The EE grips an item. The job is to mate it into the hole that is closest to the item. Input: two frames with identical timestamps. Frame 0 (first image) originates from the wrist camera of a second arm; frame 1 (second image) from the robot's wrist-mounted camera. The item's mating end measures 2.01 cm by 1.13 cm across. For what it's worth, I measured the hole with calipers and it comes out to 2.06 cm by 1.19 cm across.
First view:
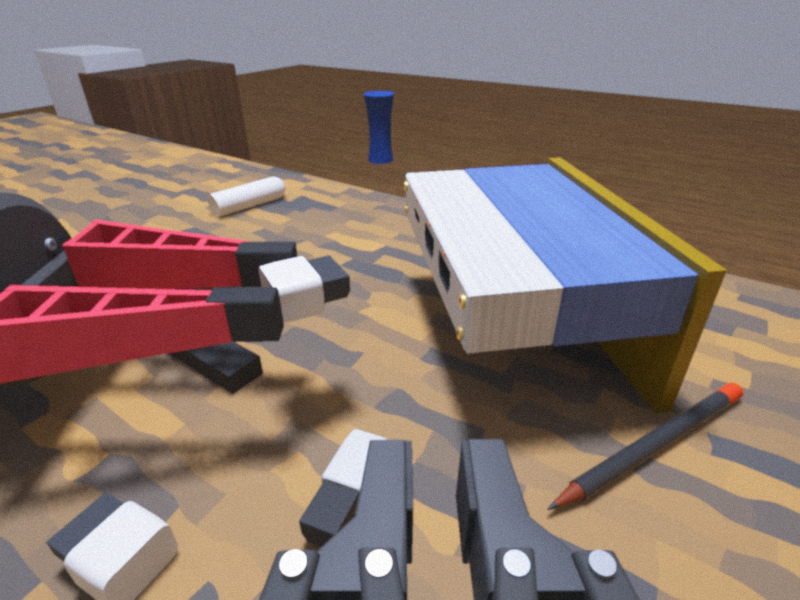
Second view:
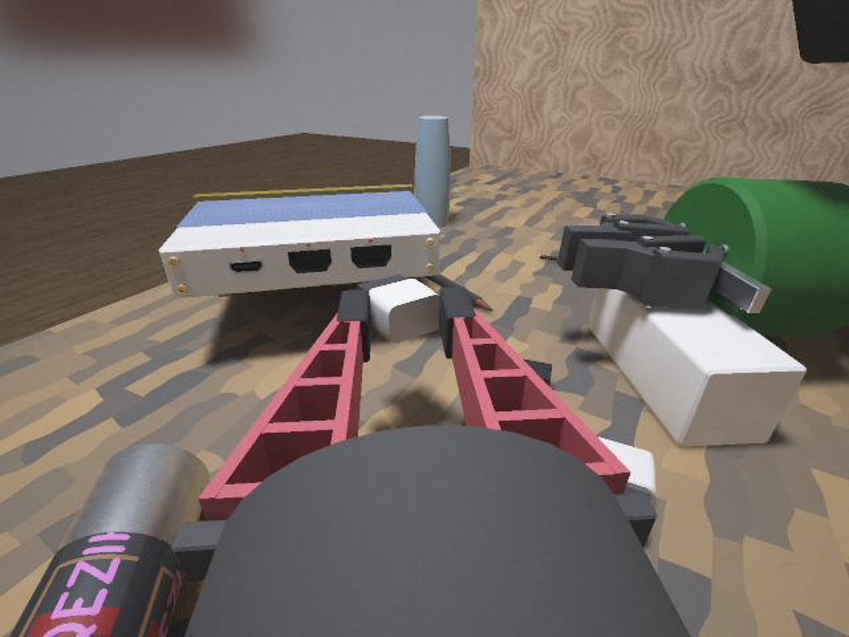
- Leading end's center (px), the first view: [340, 277]
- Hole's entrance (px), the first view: [443, 272]
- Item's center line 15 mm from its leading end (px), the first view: [305, 286]
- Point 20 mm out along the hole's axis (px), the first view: [396, 276]
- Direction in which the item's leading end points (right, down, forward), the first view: [0.87, -0.25, 0.42]
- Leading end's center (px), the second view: [379, 291]
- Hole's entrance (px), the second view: [371, 256]
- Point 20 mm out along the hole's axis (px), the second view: [376, 272]
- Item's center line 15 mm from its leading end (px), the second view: [396, 304]
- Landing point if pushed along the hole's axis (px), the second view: [368, 254]
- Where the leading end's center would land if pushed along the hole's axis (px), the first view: [443, 268]

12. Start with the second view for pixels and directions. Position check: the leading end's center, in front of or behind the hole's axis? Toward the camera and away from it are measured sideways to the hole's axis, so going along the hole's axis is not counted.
In front

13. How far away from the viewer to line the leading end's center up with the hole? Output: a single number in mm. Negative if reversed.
1.5

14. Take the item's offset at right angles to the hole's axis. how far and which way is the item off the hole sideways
1.1 mm left

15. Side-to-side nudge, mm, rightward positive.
1.1 mm

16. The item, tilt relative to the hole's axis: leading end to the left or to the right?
Left

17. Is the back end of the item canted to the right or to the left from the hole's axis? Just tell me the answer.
Right
